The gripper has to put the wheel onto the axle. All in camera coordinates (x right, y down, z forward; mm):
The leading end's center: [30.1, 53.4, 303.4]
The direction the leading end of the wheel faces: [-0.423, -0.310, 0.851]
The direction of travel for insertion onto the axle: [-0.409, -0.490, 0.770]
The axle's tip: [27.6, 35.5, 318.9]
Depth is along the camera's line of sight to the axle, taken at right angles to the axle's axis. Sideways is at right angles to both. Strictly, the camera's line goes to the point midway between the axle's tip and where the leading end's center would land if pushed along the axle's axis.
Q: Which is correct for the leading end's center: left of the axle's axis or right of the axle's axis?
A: Left
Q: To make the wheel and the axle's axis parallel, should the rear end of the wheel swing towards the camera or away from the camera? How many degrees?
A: Away, 9 degrees
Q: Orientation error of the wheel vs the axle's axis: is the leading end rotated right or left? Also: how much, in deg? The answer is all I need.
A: Left, 7 degrees
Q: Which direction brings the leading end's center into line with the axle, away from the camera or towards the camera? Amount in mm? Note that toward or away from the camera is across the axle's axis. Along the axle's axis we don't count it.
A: Towards, 2.2 mm
